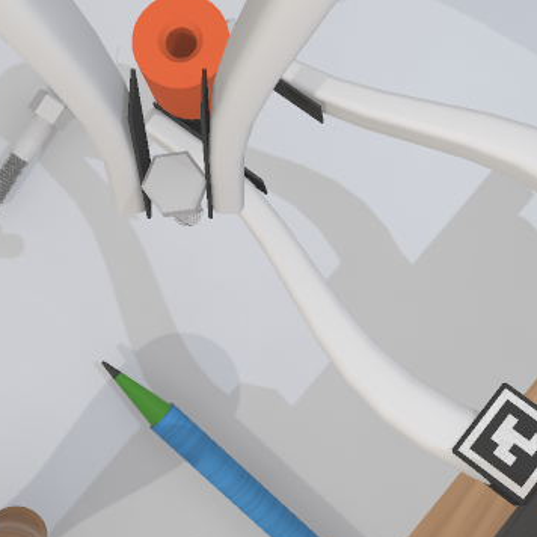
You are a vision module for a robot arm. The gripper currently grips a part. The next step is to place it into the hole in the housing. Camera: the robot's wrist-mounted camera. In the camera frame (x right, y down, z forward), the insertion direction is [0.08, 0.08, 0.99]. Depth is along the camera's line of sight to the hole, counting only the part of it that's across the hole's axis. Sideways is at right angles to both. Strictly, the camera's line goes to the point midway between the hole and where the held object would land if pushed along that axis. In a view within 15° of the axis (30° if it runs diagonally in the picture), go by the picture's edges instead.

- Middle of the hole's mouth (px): [180, 40]
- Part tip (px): [187, 211]
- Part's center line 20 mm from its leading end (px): [180, 195]
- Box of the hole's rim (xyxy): [164, 24, 196, 55]
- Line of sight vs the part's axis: 9 degrees
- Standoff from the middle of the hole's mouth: 0 mm
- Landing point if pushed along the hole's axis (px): [188, 212]

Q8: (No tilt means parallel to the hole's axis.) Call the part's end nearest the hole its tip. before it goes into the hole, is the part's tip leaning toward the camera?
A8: no

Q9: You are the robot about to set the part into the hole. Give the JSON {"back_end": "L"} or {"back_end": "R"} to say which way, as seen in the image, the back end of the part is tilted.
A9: {"back_end": "R"}

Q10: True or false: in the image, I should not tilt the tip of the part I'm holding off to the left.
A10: True

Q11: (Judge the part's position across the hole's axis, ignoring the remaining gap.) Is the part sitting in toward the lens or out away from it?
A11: in

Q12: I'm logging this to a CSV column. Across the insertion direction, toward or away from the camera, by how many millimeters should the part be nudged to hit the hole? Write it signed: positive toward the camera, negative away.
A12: -32
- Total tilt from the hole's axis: 5 degrees
